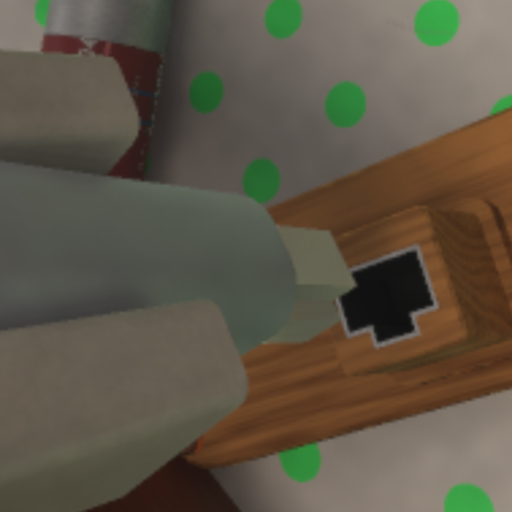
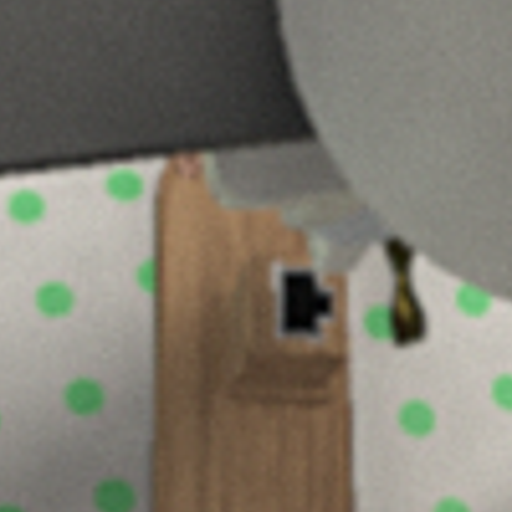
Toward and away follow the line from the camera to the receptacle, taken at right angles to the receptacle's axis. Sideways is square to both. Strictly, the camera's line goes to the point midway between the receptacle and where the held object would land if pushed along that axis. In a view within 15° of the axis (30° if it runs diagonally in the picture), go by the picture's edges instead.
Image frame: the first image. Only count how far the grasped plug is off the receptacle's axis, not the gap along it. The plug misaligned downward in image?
No
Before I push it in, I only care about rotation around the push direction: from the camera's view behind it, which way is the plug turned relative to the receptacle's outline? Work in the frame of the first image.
Counterclockwise
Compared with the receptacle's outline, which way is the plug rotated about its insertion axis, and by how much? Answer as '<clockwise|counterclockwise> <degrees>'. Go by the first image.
counterclockwise 11
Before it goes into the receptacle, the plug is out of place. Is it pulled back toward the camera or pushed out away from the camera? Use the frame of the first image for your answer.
Pulled back
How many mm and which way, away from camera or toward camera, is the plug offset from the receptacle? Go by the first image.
1.1 mm toward the camera.
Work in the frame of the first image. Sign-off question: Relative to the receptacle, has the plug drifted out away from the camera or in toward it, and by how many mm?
In toward the camera, 1.1 mm
